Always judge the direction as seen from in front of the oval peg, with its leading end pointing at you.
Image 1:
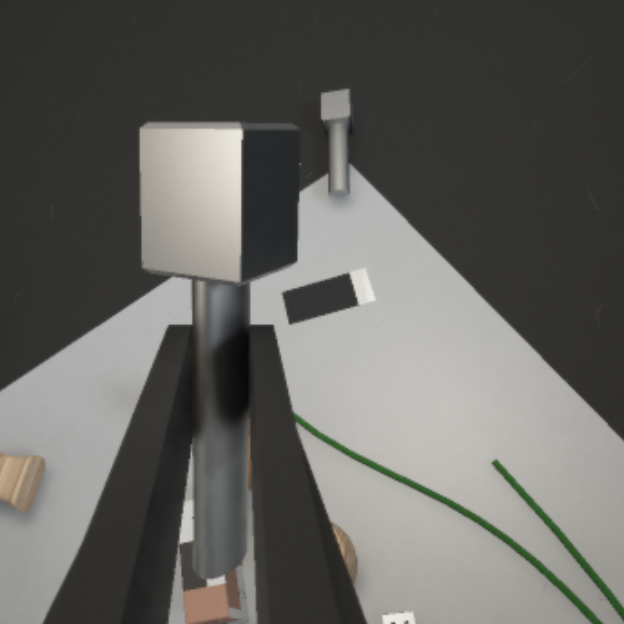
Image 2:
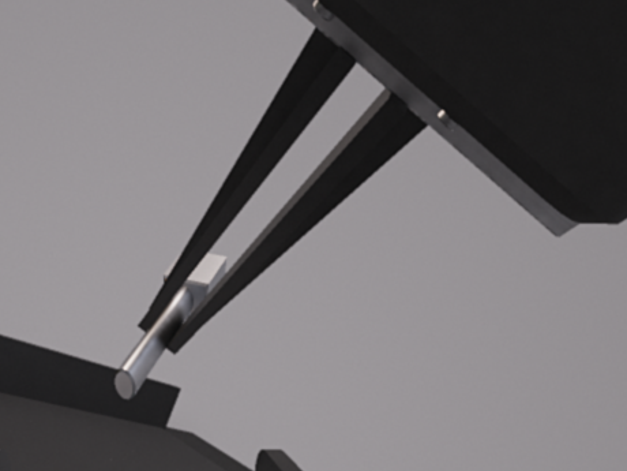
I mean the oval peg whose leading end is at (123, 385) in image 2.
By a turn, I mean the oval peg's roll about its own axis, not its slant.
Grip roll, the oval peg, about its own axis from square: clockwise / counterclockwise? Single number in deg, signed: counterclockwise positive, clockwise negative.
32
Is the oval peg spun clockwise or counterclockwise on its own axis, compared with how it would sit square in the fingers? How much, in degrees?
32° counterclockwise
